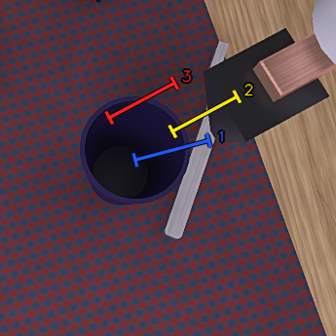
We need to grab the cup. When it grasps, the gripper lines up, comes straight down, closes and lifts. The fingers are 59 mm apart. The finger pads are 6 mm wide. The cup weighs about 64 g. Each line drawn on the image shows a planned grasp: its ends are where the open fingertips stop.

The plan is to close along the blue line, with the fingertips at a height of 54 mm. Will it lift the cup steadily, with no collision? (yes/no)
yes
